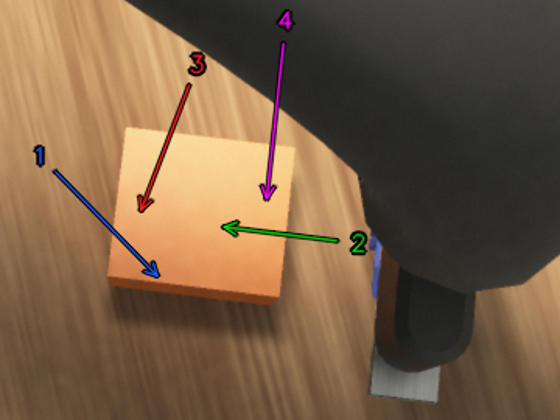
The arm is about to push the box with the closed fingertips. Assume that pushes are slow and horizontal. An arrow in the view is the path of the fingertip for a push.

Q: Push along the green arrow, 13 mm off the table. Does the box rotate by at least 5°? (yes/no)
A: no
